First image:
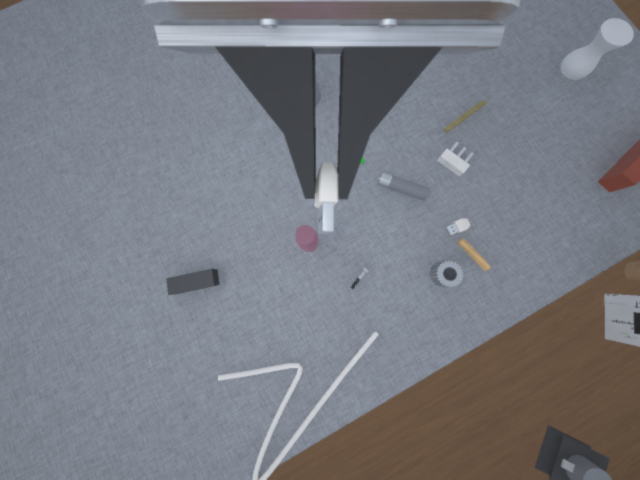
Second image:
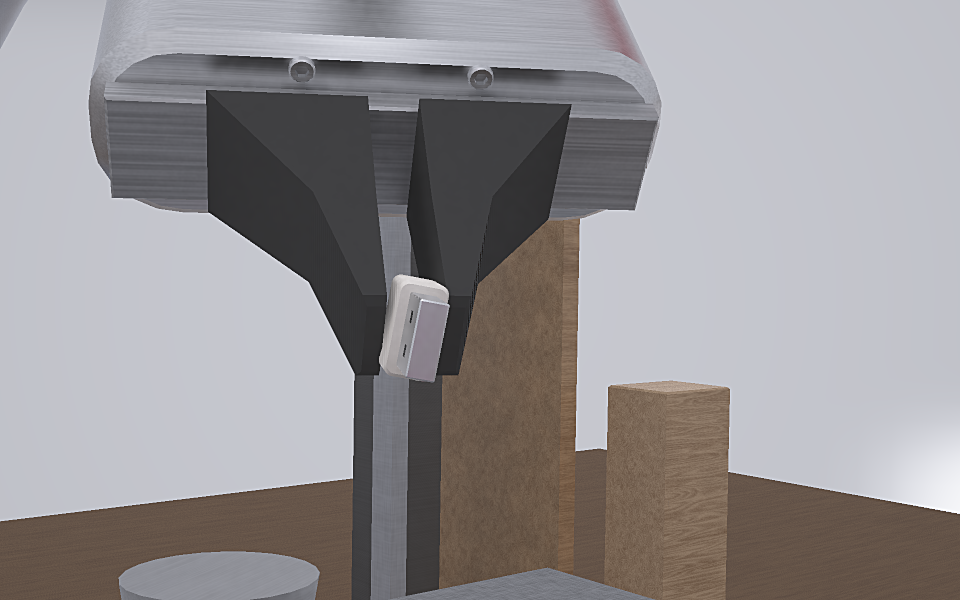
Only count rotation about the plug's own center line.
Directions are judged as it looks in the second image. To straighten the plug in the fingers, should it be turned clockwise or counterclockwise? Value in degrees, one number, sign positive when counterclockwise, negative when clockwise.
+10
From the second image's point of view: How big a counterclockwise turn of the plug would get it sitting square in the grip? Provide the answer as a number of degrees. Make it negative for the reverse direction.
+10
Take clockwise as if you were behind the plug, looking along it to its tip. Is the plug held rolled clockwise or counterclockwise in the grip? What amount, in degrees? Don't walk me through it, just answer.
10° counterclockwise
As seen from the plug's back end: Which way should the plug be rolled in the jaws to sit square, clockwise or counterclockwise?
Clockwise
